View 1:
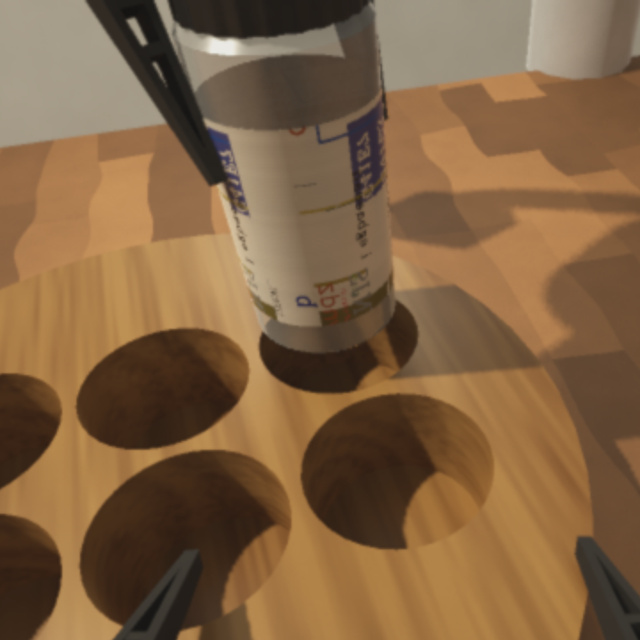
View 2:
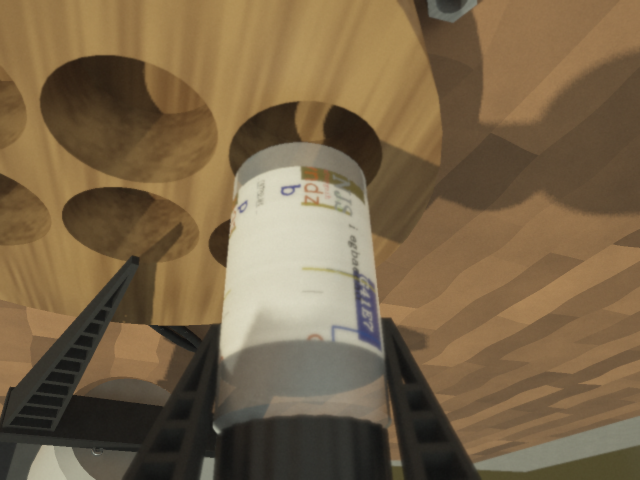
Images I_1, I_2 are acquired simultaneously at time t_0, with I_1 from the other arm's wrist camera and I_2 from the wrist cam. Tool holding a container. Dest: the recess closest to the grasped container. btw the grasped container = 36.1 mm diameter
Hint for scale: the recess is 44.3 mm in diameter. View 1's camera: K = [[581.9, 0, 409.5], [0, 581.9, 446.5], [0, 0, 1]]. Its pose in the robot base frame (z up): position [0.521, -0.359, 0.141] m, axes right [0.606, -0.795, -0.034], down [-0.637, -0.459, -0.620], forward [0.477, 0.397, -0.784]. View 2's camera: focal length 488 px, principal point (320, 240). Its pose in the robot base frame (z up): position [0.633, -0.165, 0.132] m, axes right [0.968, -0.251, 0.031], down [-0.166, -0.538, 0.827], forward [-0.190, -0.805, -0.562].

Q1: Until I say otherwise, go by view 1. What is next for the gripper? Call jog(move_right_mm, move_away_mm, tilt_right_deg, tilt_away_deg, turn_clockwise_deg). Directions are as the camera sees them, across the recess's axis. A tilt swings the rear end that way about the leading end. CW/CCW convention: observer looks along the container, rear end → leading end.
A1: jog(1.8, 0.2, 0, 0, 0)
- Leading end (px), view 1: (327, 311)
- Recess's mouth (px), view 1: (338, 336)
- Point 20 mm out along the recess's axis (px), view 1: (328, 274)
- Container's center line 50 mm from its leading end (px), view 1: (291, 107)
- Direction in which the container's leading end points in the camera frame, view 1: [0.03, 0.62, 0.78]
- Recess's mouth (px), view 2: (306, 161)
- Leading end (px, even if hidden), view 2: (300, 184)
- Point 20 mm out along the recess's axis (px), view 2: (307, 216)
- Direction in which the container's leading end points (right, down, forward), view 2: [-0.03, -0.83, 0.56]
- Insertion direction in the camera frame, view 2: [-0.03, -0.83, 0.56]
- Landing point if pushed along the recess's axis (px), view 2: (300, 160)
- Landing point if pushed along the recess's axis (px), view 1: (332, 337)
